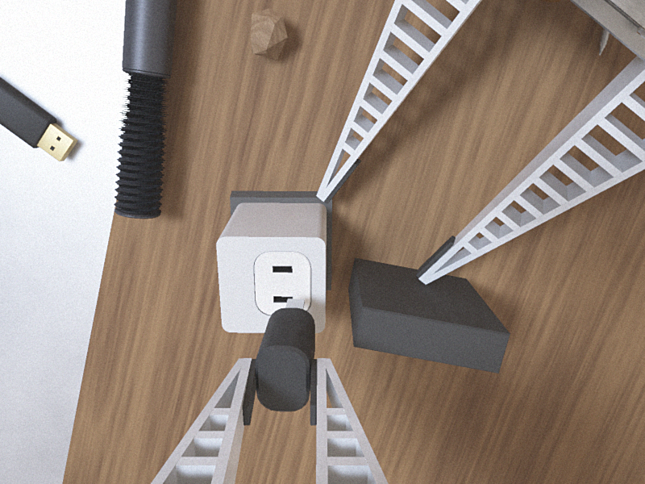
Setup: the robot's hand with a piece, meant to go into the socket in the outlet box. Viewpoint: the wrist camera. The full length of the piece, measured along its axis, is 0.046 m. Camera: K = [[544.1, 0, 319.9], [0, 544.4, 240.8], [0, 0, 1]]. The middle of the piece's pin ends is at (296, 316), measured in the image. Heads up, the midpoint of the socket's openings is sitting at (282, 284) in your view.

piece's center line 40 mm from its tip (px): (284, 371)
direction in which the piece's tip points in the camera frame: [0.05, -0.29, 0.96]
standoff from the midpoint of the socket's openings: 7 mm
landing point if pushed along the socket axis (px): (297, 307)
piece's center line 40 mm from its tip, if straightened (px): (288, 377)
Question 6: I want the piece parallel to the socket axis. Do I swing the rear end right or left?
right
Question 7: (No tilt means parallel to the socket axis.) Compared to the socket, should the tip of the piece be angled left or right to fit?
Left.
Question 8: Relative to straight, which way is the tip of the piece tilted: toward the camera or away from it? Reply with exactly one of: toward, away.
away
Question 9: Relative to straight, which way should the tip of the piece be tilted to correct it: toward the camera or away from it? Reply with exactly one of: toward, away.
toward
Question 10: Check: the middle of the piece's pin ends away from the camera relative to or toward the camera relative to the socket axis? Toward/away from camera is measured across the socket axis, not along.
away
